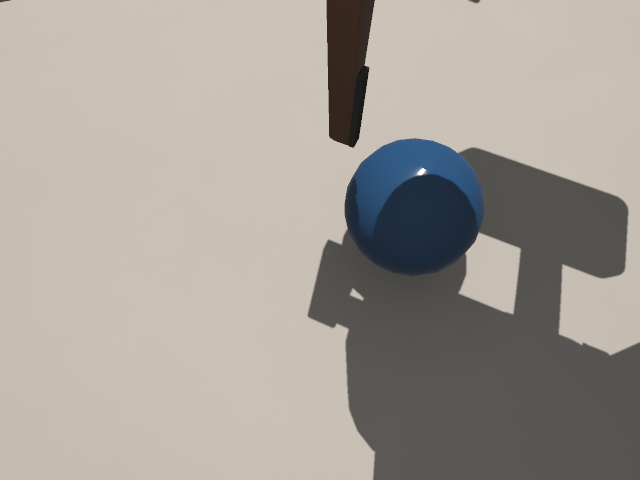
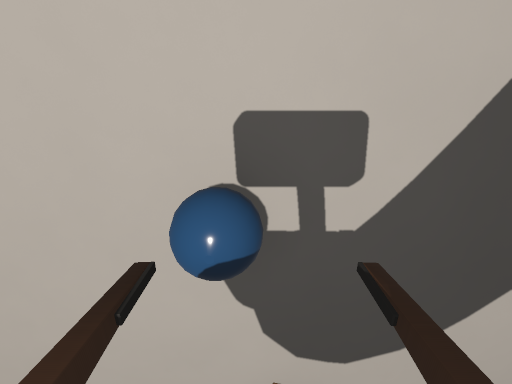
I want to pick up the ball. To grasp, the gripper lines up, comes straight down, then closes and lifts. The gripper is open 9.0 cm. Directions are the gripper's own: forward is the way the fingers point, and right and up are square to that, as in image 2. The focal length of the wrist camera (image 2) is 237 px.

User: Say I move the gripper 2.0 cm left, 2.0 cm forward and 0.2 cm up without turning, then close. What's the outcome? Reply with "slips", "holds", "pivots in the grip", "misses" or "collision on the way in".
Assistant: holds

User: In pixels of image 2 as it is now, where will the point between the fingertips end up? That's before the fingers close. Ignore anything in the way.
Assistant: (218, 238)

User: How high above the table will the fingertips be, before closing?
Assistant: 3.0 cm
